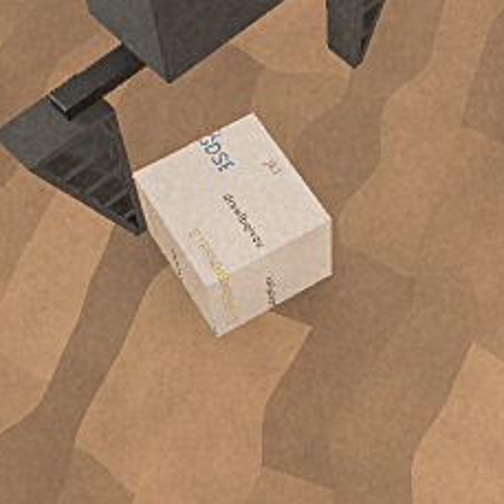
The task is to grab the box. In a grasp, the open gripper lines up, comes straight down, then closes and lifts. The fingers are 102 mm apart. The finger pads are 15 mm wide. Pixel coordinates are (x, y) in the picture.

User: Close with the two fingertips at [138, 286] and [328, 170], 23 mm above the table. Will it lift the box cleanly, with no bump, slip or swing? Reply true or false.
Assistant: true
